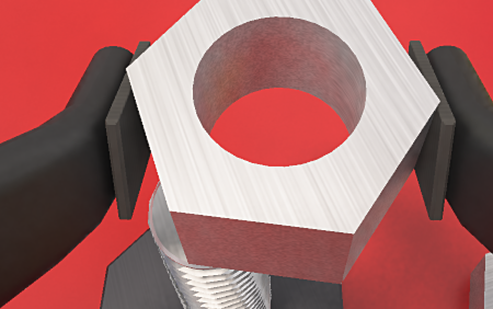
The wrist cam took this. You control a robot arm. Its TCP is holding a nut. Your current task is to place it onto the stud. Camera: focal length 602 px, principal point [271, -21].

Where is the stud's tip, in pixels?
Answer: [207, 206]
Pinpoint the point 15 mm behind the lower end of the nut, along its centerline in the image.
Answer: [279, 104]
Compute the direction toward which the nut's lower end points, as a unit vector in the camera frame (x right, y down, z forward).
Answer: [0.01, 0.67, 0.74]
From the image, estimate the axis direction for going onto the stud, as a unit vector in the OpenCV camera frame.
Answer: [0.01, 0.67, 0.74]
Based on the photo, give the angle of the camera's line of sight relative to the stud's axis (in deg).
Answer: 22
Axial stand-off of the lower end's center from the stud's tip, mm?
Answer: 26 mm
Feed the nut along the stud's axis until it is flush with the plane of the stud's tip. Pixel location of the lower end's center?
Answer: [279, 210]
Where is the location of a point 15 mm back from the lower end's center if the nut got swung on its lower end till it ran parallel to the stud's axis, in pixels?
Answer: [279, 104]
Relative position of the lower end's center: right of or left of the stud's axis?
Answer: right
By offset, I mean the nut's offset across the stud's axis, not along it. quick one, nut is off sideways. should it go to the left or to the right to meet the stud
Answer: to the left
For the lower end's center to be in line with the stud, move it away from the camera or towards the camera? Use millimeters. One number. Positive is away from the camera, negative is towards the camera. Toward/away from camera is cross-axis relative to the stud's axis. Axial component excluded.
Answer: 3
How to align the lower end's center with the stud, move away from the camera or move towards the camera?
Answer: away
